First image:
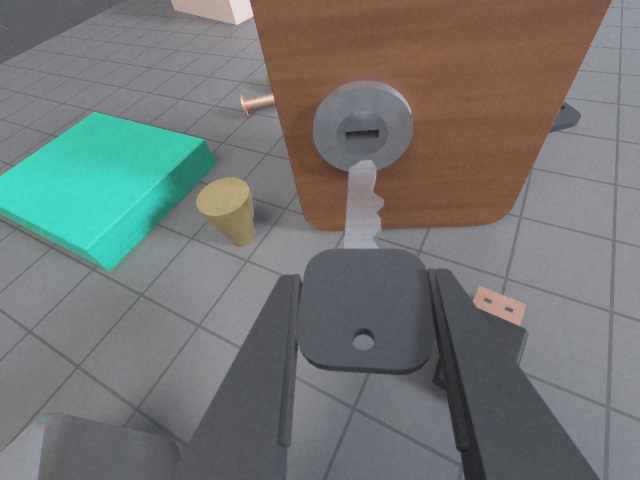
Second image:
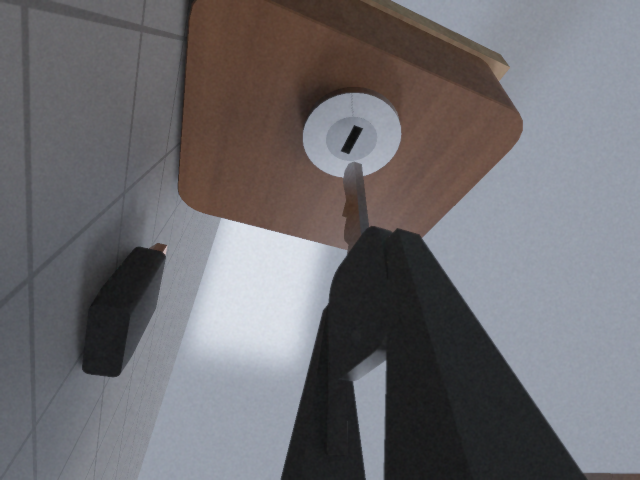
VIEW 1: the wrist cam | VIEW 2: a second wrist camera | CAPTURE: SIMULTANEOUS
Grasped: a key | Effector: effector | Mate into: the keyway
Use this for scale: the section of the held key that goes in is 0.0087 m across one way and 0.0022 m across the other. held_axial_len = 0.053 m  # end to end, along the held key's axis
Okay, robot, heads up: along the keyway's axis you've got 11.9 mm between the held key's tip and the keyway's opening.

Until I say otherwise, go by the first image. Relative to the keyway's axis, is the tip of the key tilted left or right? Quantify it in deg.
Right, 2°
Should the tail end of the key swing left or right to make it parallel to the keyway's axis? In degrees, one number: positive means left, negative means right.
-2
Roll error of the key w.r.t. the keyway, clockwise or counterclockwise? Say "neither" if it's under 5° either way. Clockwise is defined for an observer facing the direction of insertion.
neither
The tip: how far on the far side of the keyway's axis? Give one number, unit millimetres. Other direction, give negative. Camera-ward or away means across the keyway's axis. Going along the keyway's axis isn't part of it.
0
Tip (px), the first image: (366,163)
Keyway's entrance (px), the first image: (362,134)
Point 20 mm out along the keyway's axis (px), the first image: (363,183)
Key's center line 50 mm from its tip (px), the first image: (363,353)
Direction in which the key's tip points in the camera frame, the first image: [0.10, -0.79, 0.60]
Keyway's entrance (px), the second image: (351,140)
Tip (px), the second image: (350,168)
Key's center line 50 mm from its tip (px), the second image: (364,350)
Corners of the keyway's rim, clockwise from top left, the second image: (354,124), (363,128), (349,154), (340,151)
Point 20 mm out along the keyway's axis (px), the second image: (354,187)
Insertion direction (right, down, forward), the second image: [0.02, -0.78, 0.63]
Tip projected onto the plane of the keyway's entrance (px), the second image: (348,142)
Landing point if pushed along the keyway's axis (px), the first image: (365,136)
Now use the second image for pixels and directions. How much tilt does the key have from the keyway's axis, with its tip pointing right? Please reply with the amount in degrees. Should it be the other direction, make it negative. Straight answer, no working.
-1
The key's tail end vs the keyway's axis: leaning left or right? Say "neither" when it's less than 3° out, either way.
neither
